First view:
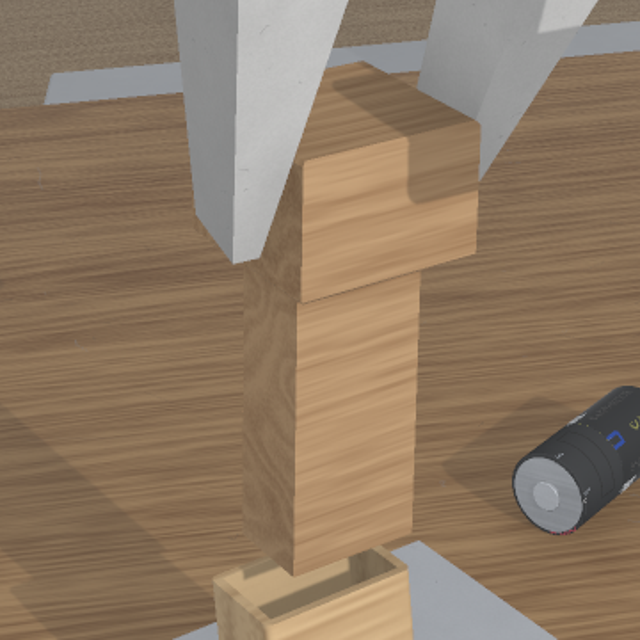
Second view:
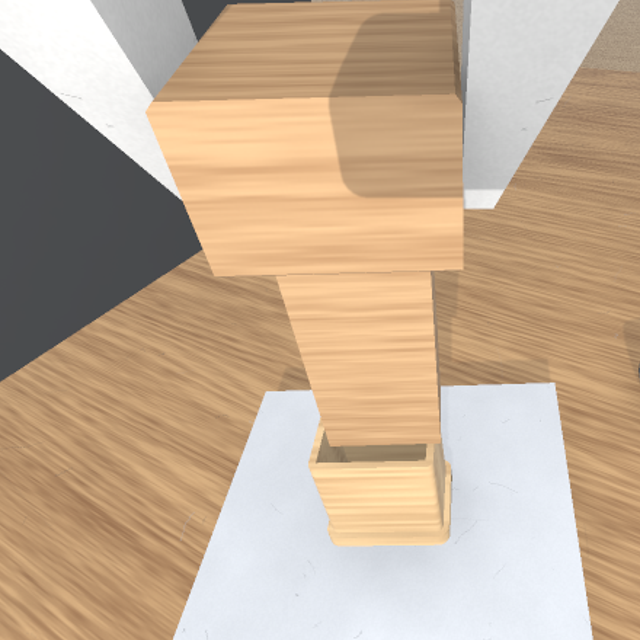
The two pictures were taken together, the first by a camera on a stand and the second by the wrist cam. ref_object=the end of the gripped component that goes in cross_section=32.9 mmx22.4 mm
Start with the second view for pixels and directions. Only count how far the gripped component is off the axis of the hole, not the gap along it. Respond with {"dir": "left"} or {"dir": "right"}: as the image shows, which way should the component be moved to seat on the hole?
{"dir": "left"}
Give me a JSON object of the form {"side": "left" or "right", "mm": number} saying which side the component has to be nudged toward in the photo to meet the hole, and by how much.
{"side": "left", "mm": 5.0}
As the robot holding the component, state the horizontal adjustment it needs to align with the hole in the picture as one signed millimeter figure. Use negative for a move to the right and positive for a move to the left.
+5.0 mm
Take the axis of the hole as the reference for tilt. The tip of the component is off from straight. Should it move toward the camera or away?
toward
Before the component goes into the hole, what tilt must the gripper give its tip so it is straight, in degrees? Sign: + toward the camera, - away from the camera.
+6°
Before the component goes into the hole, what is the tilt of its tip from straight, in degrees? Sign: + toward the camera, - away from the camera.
-6°
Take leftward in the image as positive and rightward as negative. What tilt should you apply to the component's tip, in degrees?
-2°
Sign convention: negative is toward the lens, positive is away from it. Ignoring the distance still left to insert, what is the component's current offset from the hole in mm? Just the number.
-1.8
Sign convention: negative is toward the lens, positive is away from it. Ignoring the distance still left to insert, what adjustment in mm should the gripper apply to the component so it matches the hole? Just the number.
1.8
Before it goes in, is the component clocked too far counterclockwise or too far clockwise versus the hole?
counterclockwise
